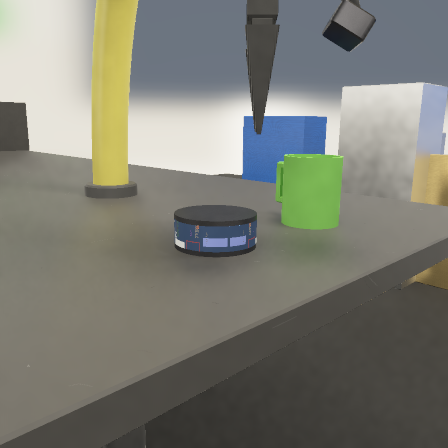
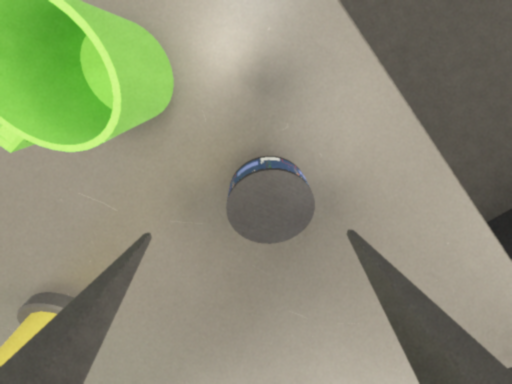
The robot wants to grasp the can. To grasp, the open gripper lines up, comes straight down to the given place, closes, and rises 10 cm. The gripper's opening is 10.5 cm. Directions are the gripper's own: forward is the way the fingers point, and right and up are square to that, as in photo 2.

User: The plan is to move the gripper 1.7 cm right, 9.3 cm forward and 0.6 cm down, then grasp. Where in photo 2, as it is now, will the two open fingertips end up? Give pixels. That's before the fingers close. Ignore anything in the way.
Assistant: (211, 172) and (324, 171)

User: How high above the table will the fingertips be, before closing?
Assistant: 2.2 cm

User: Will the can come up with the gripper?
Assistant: No.
